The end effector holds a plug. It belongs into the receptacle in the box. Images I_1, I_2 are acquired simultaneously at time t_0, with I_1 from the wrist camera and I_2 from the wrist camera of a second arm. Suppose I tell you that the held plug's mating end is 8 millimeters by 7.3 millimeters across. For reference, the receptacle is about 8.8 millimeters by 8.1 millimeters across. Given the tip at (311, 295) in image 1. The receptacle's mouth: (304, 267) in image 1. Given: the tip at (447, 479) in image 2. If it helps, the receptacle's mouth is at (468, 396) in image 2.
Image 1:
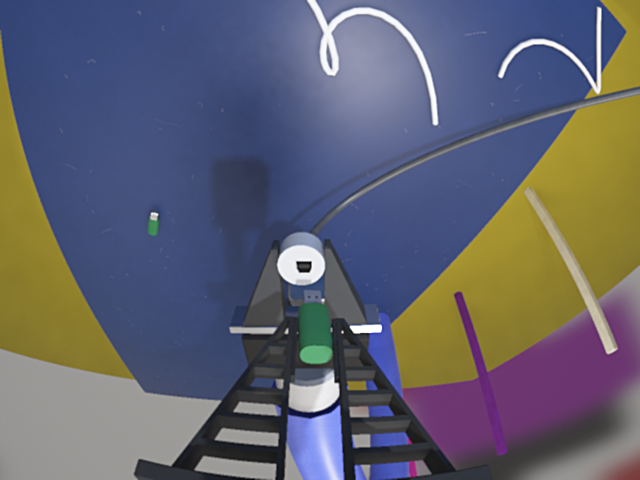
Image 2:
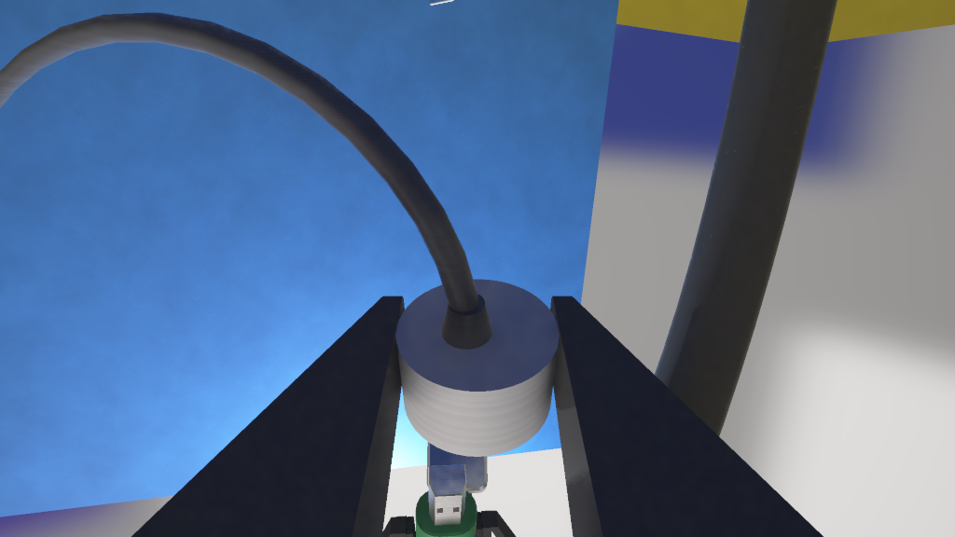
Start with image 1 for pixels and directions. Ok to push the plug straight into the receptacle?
Not yet. Tilt the plug's back end 3° left, pivoting on its tip. Twist it 5° counterclockwise, as seen from its back end. Shift the plug 5 mm left and 2 mm to the far side. Then guide it straight in.
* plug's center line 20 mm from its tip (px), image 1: (313, 323)
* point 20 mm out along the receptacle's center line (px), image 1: (303, 288)
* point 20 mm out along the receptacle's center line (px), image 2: (469, 461)
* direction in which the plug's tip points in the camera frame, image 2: [0.06, -0.80, -0.60]
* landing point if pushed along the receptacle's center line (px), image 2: (442, 389)
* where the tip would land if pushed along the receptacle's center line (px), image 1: (312, 264)
